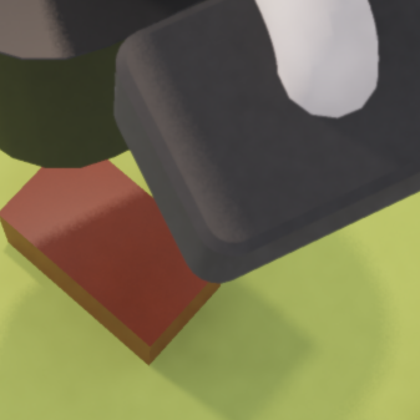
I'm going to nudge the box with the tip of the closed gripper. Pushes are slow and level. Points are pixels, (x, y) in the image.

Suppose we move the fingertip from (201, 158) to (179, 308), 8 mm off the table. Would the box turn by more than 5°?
Yes
